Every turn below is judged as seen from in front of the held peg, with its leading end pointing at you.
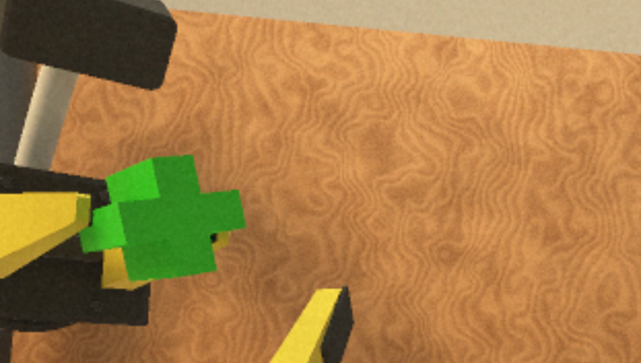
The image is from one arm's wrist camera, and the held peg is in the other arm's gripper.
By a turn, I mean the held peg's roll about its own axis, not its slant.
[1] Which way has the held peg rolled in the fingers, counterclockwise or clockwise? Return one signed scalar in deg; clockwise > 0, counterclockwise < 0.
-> -16
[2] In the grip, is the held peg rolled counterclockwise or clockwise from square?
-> Counterclockwise
